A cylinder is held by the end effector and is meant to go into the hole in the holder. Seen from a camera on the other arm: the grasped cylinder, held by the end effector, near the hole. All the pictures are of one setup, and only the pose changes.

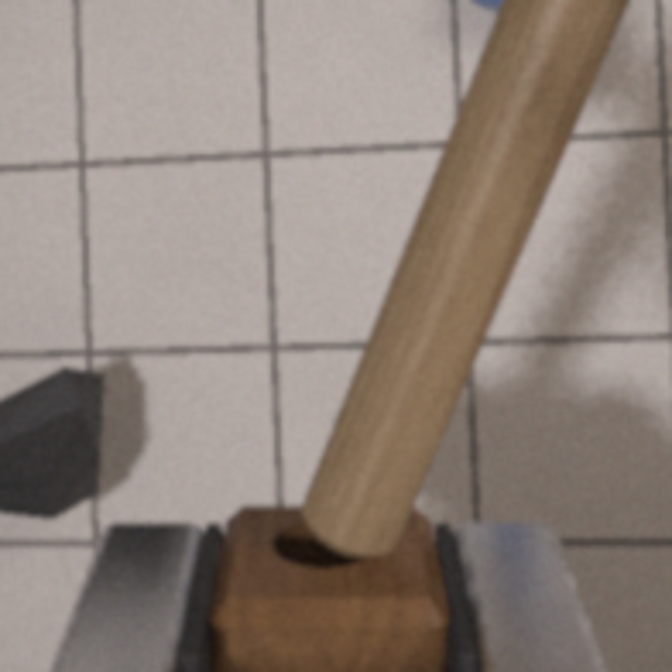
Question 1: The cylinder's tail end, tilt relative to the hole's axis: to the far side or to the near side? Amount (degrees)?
near side, 5°
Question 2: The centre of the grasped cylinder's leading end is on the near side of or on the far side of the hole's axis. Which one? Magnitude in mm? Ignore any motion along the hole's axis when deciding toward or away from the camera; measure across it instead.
near side, 2 mm

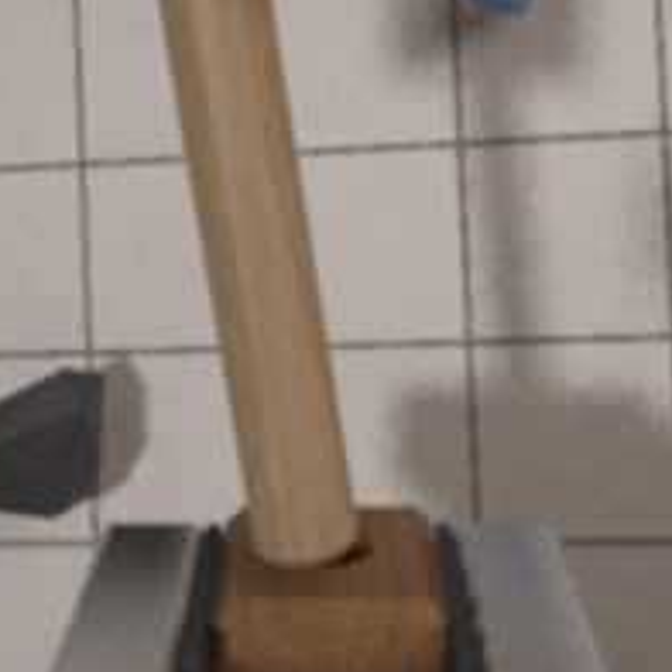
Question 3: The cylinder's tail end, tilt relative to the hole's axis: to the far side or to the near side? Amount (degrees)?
far side, 3°
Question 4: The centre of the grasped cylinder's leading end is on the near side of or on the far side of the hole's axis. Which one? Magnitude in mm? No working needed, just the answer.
near side, 6 mm

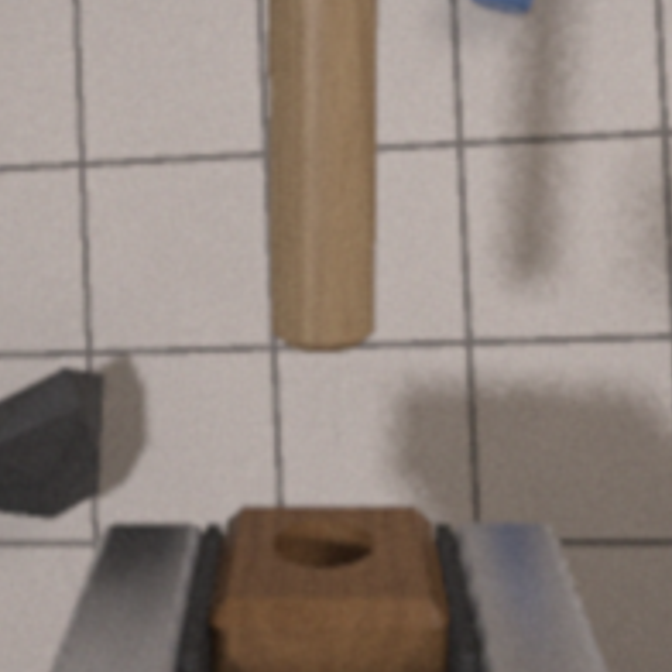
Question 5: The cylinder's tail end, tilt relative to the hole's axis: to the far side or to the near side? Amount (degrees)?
0°
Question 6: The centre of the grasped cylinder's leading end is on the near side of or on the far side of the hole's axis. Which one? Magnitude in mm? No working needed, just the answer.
0 mm

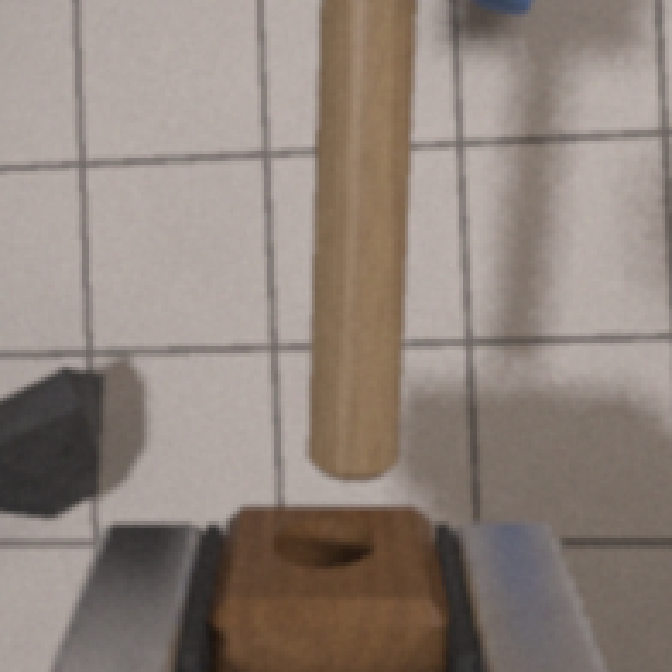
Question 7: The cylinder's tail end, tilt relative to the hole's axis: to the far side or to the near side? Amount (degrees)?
far side, 1°
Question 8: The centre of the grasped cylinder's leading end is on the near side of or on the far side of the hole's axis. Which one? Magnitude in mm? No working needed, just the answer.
far side, 16 mm

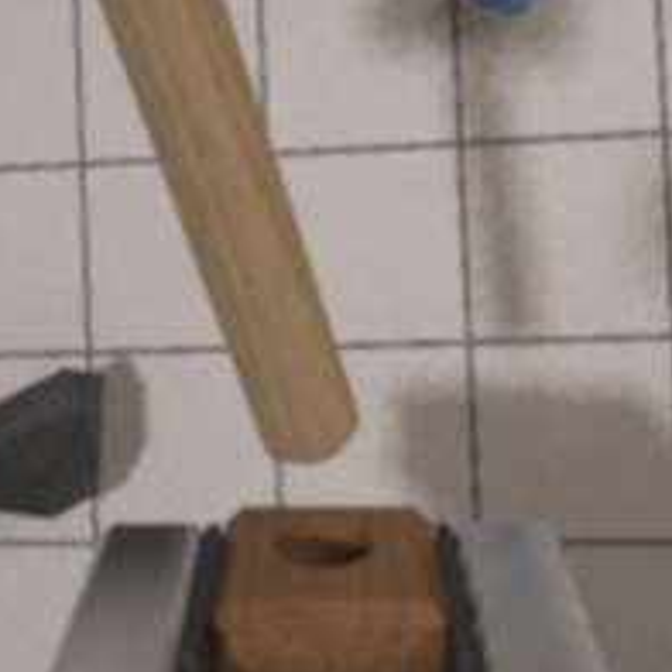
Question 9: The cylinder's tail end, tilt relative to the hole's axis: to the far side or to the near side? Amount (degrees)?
near side, 13°
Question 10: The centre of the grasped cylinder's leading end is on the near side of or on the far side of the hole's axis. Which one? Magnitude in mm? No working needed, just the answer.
far side, 2 mm

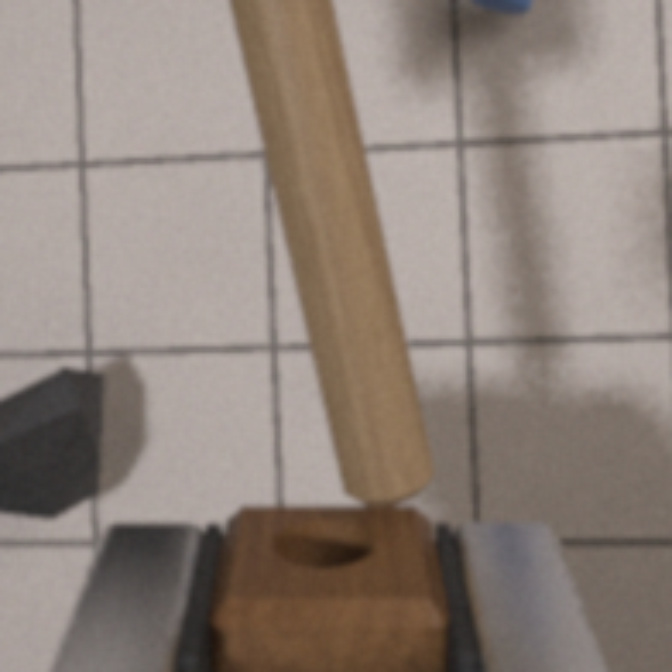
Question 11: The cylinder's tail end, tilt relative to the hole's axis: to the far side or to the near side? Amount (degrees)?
0°
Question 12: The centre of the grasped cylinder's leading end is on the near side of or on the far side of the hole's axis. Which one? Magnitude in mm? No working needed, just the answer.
far side, 11 mm

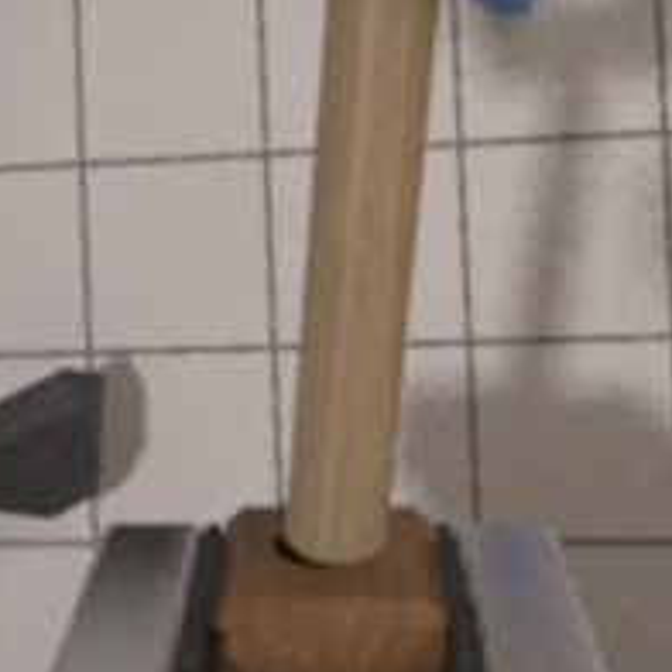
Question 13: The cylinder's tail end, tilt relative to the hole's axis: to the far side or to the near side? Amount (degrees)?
near side, 2°
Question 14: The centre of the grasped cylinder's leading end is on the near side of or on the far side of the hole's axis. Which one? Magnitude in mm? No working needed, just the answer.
near side, 2 mm

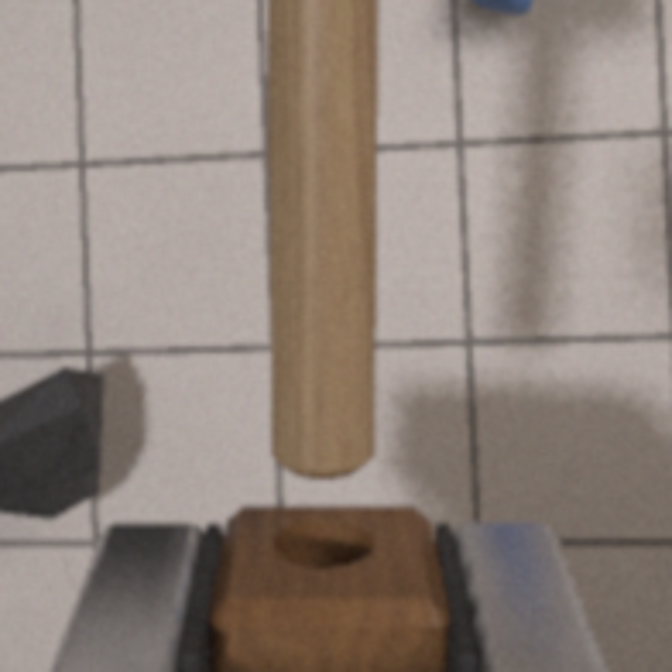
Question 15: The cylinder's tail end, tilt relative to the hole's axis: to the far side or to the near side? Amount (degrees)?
0°
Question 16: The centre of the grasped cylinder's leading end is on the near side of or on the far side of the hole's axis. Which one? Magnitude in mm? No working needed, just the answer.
near side, 2 mm
